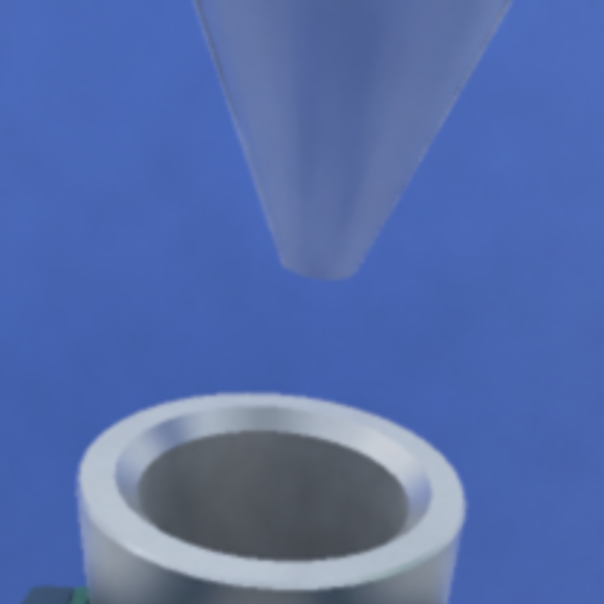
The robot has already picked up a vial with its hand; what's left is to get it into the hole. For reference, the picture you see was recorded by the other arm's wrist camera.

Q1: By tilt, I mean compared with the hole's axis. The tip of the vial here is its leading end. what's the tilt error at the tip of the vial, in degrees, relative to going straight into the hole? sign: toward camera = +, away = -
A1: -6°

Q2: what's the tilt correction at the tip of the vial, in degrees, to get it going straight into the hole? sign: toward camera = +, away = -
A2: +6°

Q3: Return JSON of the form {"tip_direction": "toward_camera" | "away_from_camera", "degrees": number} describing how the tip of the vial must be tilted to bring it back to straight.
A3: {"tip_direction": "toward_camera", "degrees": 6}

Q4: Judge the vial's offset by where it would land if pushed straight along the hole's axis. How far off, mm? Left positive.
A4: -3 mm
